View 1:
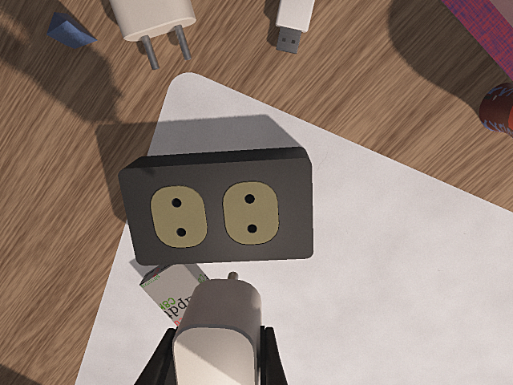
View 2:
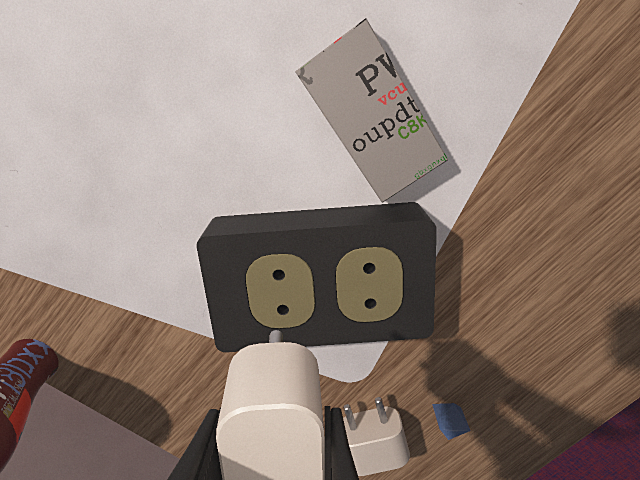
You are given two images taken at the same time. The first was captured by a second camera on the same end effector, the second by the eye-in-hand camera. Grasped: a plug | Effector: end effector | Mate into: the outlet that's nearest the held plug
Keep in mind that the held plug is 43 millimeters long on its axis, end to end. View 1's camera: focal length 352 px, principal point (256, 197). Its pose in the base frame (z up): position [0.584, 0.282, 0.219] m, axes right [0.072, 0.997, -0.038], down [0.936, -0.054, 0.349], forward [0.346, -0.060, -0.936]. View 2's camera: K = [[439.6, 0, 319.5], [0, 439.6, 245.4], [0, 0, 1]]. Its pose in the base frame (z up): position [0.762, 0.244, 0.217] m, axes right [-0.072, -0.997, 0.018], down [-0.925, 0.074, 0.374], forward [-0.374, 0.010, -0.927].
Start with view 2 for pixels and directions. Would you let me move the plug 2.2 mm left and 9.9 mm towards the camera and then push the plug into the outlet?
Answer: No. That move goes the wrong way. Tilt the plug's tail end 2 degrees left, pivoting on its tip. Twist it 3 degrees counterclockwise, as seen from its tail end. Move the plug 2.2 mm left and 9.9 mm away from the camera. Then guide it straight in.

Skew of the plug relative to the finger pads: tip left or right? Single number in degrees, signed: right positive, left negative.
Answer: -4
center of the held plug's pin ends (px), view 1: (234, 295)
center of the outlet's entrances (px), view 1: (250, 214)
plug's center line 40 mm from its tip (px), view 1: (217, 369)
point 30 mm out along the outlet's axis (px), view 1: (247, 237)
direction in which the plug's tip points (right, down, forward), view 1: [0.08, -0.33, 0.94]
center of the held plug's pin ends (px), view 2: (278, 358)
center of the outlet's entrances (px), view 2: (280, 292)
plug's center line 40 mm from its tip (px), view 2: (273, 457)
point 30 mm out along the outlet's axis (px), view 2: (276, 326)
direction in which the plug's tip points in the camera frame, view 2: [-0.06, -0.39, 0.92]
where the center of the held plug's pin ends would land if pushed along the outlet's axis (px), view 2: (287, 274)
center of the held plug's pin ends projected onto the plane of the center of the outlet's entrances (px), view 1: (245, 228)
